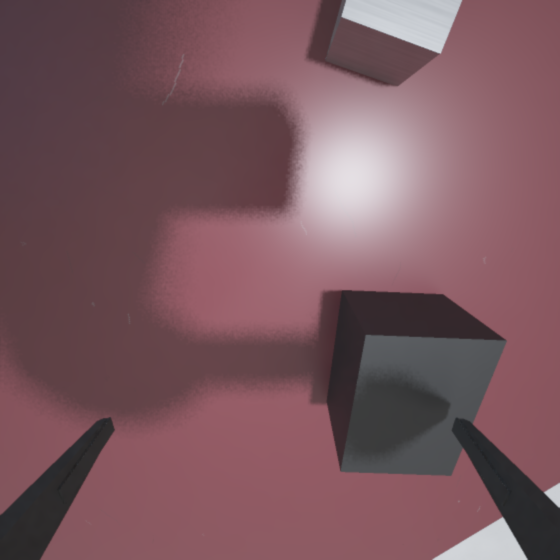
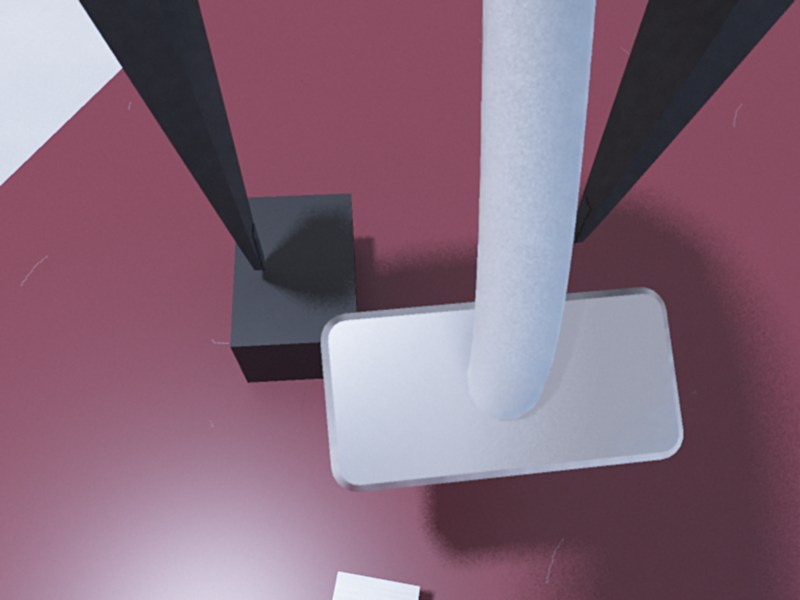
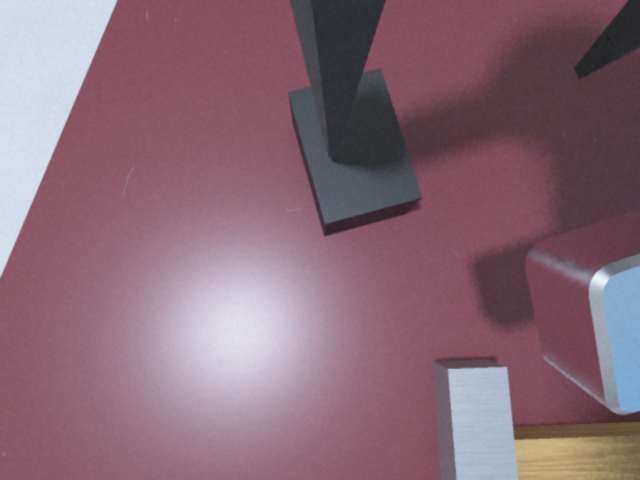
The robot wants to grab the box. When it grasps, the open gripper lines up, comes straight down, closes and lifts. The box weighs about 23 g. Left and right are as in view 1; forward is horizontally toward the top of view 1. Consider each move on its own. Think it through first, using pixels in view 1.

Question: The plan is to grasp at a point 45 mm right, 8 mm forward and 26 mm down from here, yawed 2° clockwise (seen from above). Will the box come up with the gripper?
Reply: Open fingertips: (258, 349) and (530, 358)
Their height above the table: 14 mm
Way in: clear.
The fingers overlap it by 20 mm from their tips.
Width at the pads: 42 mm
Once gripped, the pads press on it head-on.
Weight: about 23 g
Center of mass: (394, 378), 9 mm horizontally from the middle of where it's gripped
The pads can hold that.
Answer: Yes

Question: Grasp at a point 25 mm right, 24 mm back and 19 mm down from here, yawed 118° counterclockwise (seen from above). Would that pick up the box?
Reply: Open fingertips: (278, 327) and (386, 499)
Their height above the table: 20 mm
Way in: clear.
The fingers overlap it by 14 mm from their tips.
They meet a corner or a slope.
That's too steep for friction to hold.
Answer: No.

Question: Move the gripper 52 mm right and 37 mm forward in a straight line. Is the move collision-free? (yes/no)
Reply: Path of the gripper's tip: (282, 423) to (474, 324)
Height above the table: 40 mm to 40 mm
Nothing is in the way.
Answer: yes

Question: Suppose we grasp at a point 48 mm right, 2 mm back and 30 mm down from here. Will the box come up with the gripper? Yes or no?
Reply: Open fingertips: (265, 367) and (521, 367)
Their height above the table: 9 mm
Way in: clear.
The fingers overlap it by 25 mm from their tips.
Width at the pads: 42 mm
Once gripped, the pads press on it head-on.
Weight: about 23 g
Center of mass: (394, 378), 1 mm horizontally from the middle of where it's gripped
The pads can hold that.
Answer: Yes

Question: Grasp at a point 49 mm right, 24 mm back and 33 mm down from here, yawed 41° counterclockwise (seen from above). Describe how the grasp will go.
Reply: Open fingertips: (296, 454) and (498, 336)
Their height above the table: 7 mm
Way in: clear.
The fingers overlap it by 27 mm from their tips.
They meet a corner or a slope.
That's too steep for friction to hold.
Answer: It slips out as the fingers close.

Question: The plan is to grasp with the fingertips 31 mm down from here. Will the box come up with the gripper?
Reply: Open fingertips: (155, 361) and (409, 361)
Their height above the table: 9 mm
Way in: a finger hits the box at (445, 404).
Answer: No.
